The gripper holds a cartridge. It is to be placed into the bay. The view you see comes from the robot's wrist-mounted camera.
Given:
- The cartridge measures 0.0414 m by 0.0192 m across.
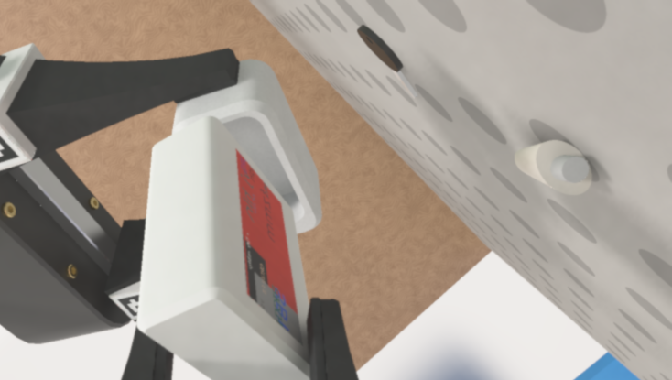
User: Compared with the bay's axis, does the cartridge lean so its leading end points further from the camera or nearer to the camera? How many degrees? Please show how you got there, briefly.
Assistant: If it were straight, the cartridge would be seen about 43° from end-on
It's seen about 41° from end-on
Its tail end leans 43 - 41 = 2° nearer to the camera, so its leading end points further from the camera
=> Further, 2°
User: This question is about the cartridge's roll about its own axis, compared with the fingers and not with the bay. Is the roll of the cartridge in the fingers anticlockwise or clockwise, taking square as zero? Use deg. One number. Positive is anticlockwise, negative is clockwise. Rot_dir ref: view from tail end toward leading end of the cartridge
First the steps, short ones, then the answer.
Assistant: Across its leading end, its midline runs from (201, 193) to (253, 167)
Square in the fingers, that would run from (196, 181) to (257, 179)
So it's rolled about 32° anticlockwise
=> 32
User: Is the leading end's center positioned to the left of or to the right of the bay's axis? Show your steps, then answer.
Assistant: Leading end at (227, 180), bay at (249, 180)
Gap along the axis ≈ 16.8 mm
Pushed straight in, it lands at (229, 140)
Its miss has a component of 21.3 px to the left
Scale that way ≈ 3.42 px/mm
Offset = 21.3 / 3.42 = 6.2 mm
=> Left
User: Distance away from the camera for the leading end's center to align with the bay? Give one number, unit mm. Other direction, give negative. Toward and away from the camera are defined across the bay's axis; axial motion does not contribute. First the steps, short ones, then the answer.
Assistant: Leading end at (227, 180), bay at (249, 180)
Gap along the axis ≈ 16.8 mm
Pushed straight in, it lands at (229, 140)
Its miss has a component of 39.3 px nearer to the camera
Scale that way ≈ 2.59 px/mm
Offset = 39.3 / 2.59 = 15.2 mm
=> 15.2
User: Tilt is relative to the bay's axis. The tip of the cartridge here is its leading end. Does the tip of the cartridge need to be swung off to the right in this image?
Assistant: Yes.
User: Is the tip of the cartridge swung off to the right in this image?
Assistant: No.
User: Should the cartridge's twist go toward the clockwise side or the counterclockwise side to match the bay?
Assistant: clockwise
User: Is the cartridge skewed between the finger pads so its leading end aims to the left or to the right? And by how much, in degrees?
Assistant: Left, 4°
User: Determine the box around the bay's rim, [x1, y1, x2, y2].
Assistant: [181, 112, 308, 235]
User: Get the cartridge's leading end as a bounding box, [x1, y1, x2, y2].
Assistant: [156, 115, 289, 233]
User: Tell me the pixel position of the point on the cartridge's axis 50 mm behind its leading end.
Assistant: (236, 342)
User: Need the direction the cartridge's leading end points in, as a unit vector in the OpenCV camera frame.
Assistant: [-0.10, -0.70, 0.71]
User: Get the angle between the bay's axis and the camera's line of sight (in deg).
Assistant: 43°
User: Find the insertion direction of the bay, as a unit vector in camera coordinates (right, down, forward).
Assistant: [-0.02, -0.72, 0.69]
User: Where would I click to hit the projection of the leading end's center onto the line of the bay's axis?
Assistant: (248, 220)
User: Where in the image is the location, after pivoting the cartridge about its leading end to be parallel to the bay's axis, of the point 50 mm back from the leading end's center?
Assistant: (217, 347)
